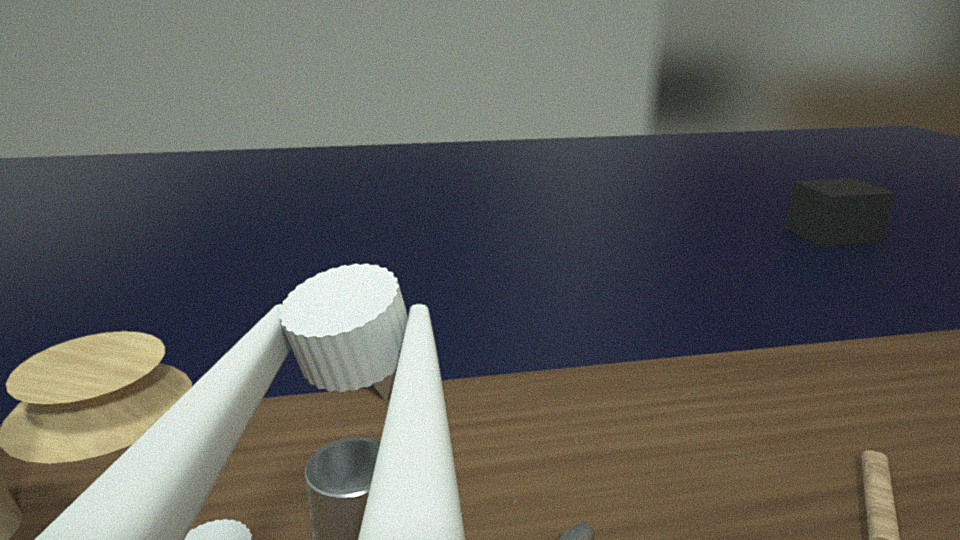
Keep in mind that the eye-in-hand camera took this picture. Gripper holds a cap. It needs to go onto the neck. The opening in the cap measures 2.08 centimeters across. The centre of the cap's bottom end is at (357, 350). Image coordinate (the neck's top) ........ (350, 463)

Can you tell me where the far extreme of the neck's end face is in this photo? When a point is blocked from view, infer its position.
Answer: (348, 436)
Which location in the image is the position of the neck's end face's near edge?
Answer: (353, 495)
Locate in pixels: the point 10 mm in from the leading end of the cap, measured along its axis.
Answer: (345, 315)
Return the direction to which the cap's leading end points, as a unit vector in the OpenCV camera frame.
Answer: [0.16, 0.82, 0.55]
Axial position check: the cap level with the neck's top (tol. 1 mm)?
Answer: No
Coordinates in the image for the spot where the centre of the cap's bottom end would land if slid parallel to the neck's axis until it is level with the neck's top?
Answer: (363, 421)
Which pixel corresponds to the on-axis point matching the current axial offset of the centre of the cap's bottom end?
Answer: (343, 388)
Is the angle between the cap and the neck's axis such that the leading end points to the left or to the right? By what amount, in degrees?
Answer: Right, 12°
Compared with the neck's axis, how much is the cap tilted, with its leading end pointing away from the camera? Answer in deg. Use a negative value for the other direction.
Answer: +8
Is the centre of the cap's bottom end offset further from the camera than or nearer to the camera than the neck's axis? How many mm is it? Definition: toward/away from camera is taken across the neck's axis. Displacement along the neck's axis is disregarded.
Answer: Further, 14.5 mm
